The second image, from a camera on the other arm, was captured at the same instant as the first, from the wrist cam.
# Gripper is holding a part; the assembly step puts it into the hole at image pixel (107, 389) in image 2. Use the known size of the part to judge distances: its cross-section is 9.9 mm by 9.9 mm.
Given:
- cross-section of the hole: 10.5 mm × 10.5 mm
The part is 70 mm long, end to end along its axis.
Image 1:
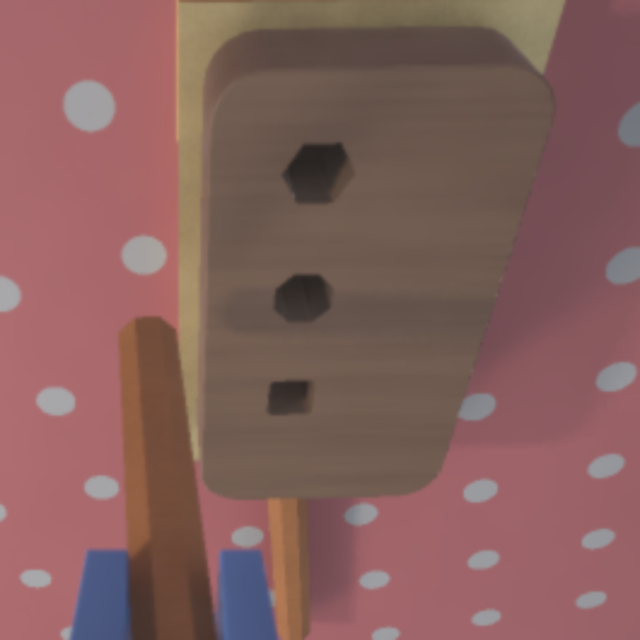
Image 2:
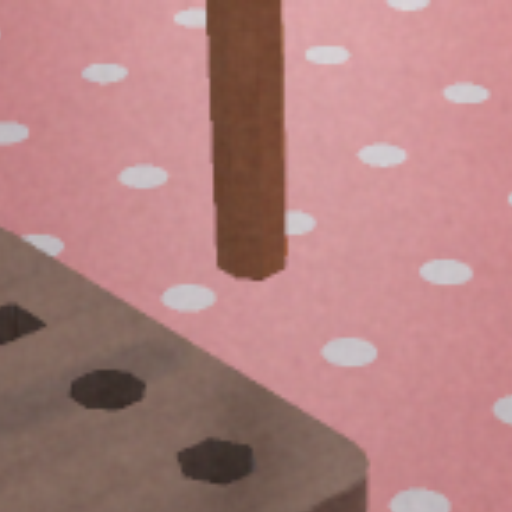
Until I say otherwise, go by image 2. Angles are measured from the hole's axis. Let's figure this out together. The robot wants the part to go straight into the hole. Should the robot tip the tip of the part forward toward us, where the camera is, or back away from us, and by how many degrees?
Forward toward us, 3.0 degrees.
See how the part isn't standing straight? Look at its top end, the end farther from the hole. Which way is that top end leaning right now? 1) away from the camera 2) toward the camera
2
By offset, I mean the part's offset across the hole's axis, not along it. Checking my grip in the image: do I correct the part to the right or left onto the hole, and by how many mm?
Left, 21 mm
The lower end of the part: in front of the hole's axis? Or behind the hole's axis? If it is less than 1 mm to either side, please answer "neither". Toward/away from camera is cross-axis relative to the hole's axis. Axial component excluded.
Behind
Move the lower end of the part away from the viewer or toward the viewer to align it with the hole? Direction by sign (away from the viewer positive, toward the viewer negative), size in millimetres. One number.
-18
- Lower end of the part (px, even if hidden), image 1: (147, 338)
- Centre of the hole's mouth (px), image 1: (303, 298)
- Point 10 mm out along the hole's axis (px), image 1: (311, 332)
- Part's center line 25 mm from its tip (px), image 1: (156, 438)
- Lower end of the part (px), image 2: (252, 263)
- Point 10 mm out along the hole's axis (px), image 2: (104, 326)
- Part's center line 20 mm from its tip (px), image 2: (248, 135)
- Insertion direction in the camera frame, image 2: [-0.01, 0.73, 0.68]
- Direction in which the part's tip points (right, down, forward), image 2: [0.01, 0.69, 0.72]
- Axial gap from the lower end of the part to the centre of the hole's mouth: 9 mm
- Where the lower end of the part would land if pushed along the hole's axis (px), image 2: (252, 321)
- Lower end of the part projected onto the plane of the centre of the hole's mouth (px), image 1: (147, 306)
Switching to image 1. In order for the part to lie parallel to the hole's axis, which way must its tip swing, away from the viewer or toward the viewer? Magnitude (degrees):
Toward, 0.9 degrees
